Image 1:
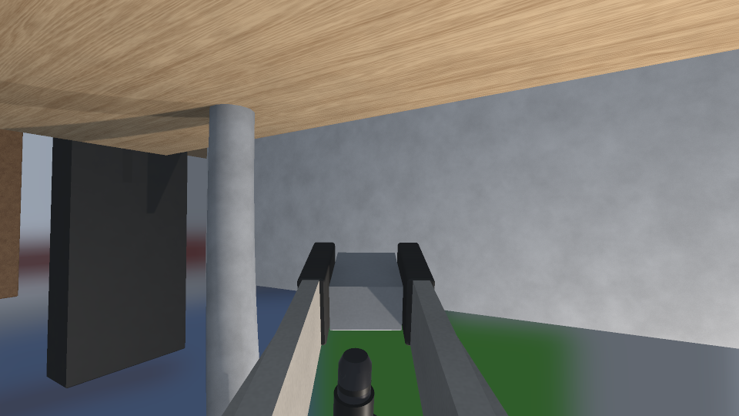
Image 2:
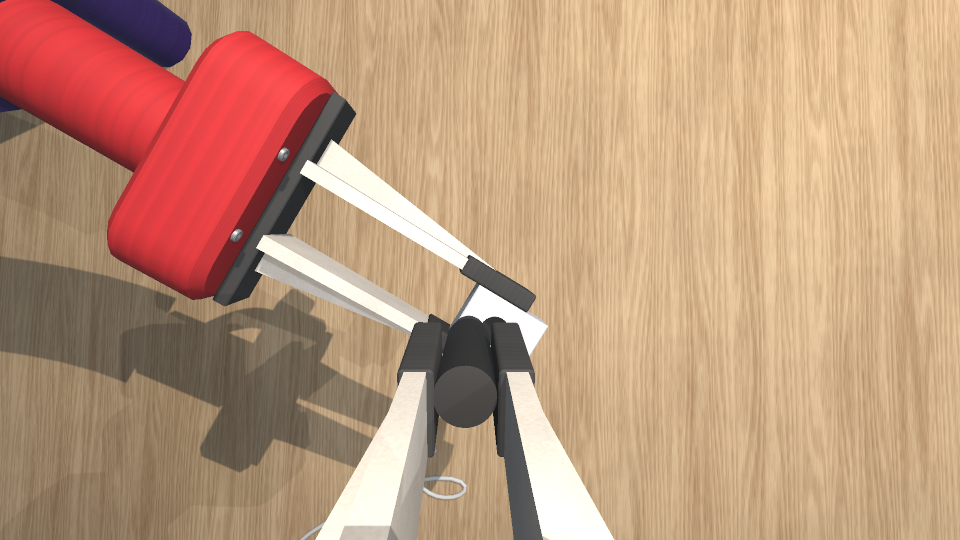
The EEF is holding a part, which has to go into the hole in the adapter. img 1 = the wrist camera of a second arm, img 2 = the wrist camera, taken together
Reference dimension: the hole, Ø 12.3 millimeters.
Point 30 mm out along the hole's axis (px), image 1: [362, 377]
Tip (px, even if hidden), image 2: [468, 329]
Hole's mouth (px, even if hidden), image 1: [363, 308]
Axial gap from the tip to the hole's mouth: 12.0 mm
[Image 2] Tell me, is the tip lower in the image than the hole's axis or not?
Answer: No
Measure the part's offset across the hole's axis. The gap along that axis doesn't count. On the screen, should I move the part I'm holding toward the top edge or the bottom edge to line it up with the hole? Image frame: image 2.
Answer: bottom
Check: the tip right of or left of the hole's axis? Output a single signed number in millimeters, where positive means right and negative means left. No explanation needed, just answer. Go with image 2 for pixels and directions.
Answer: -10.9
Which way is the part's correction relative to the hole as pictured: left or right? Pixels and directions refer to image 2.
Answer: Right
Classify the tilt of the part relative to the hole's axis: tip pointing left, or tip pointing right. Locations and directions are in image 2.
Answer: Right
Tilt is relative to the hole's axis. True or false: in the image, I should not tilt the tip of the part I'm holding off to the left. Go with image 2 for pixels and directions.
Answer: False
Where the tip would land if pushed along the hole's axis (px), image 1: [355, 324]
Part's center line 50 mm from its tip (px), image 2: [466, 372]
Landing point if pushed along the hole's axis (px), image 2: [467, 323]
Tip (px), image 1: [355, 355]
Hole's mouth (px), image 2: [494, 331]
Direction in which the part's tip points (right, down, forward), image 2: [-0.01, -0.10, 1.00]
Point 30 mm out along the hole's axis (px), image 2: [502, 350]
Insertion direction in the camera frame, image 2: [-0.06, -0.08, 0.99]
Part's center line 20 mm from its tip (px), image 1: [353, 404]
